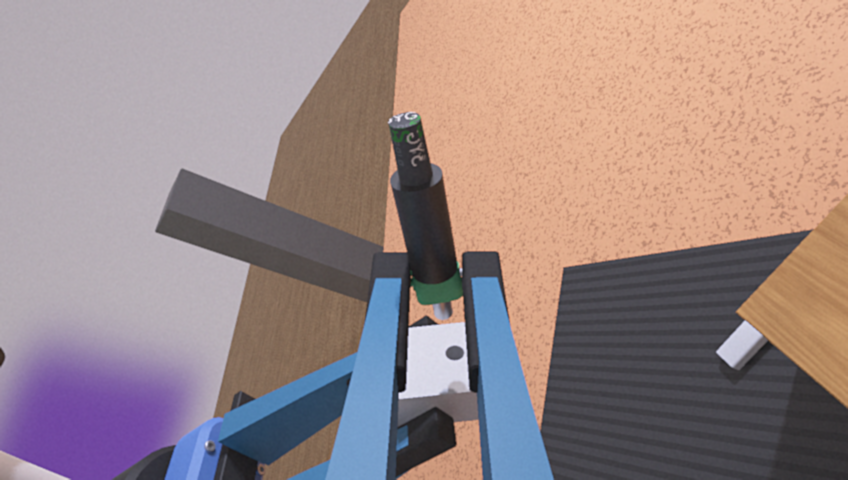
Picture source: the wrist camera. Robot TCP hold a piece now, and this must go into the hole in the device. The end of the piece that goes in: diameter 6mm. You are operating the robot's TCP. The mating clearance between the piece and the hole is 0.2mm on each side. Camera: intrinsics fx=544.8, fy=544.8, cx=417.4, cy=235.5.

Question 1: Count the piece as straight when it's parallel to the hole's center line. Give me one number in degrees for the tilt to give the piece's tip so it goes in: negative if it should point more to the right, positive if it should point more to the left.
+5°
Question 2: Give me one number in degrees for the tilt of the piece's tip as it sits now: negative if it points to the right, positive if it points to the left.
-5°
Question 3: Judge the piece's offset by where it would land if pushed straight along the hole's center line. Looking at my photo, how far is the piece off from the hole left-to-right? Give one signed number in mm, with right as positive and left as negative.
-2.6 mm
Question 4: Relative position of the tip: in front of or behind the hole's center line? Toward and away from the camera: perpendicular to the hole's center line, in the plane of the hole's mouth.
In front
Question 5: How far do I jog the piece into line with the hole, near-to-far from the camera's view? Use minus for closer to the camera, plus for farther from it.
+2.1 mm
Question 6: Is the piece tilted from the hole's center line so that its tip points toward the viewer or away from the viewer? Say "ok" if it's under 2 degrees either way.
ok
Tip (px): (443, 313)
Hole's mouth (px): (454, 352)
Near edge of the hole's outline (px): (455, 360)
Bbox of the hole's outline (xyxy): [445, 345, 464, 360]
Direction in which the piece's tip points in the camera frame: [0.17, 0.77, 0.61]
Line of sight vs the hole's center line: 40 degrees
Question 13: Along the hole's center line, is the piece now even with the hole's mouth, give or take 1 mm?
No
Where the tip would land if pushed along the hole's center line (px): (447, 358)
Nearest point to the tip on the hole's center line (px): (451, 307)
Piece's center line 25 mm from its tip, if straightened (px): (438, 251)
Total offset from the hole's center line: 3.4 mm
